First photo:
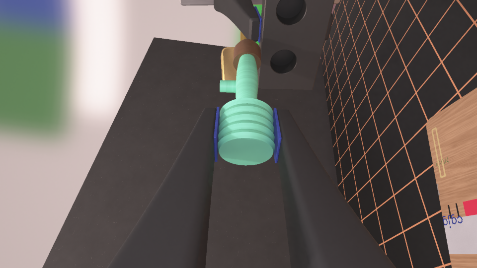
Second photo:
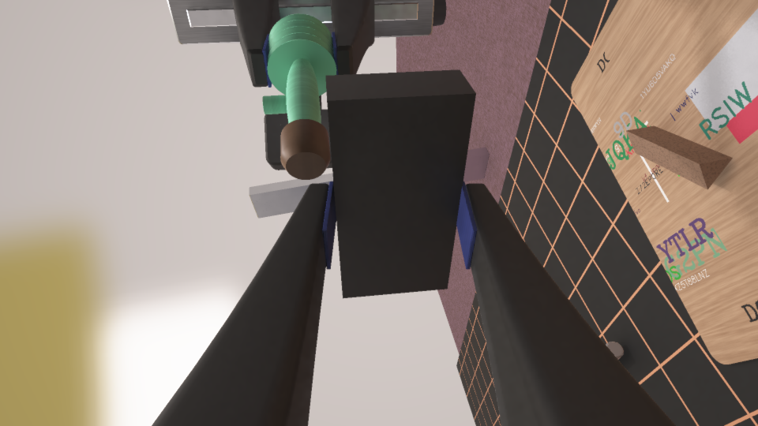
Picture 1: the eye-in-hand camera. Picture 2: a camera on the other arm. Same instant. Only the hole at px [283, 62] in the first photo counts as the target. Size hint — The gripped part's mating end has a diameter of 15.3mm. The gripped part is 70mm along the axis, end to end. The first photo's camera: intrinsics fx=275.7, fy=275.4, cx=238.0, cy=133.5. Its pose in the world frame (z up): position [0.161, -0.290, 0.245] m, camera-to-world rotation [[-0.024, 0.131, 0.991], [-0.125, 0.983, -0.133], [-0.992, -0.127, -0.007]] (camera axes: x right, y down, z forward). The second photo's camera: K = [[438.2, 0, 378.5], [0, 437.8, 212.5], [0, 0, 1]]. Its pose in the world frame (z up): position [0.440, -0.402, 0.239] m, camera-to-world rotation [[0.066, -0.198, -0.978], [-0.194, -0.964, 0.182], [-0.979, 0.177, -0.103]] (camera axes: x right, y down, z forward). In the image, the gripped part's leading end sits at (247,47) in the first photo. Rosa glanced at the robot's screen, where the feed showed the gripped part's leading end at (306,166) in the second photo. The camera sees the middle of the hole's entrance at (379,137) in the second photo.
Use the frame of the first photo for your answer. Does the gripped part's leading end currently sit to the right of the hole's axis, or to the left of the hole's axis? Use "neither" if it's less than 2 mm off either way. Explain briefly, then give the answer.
Tip at (247,47), hole at (283,62)
Gap along the axis ≈ 1.5 mm
Pushed straight in, it lands at (247,46)
Its miss has a component of 33.7 px left
Scale that way ≈ 1.71 px/mm
Offset = 33.7 / 1.71 = 19.7 mm
Answer: left
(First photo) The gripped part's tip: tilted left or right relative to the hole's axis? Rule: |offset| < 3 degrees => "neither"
right
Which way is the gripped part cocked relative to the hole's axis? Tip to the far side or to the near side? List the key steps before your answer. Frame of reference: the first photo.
Tip at (247,47)
50 mm back along its center line: (246,116)
If it were straight, that would be at (249,98)
The difference has a component of 19.2 px to the far side
At about 1.76 px/mm, that's 19.2 / 1.76 = 10.9 mm
Its back end leans asin(10.9 / 50) = 13° that way, so its tip points to the near side
Answer: near side
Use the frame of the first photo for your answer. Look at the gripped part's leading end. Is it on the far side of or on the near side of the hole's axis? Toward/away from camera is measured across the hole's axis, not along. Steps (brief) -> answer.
Tip at (247,47), hole at (283,62)
Gap along the axis ≈ 1.5 mm
Pushed straight in, it lands at (247,46)
Its miss has a component of 21.9 px to the near side
Scale that way ≈ 1.56 px/mm
Offset = 21.9 / 1.56 = 14.0 mm
Answer: near side
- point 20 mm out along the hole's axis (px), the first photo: (287,80)
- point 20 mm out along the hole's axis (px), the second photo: (372,108)
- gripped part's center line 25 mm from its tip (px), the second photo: (304,113)
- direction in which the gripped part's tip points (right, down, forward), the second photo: [0.13, 0.78, -0.61]
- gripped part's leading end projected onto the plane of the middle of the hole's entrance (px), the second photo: (306,169)
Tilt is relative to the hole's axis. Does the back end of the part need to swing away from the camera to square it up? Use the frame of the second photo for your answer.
Yes
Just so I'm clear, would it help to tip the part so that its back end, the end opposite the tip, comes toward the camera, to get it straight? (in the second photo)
No
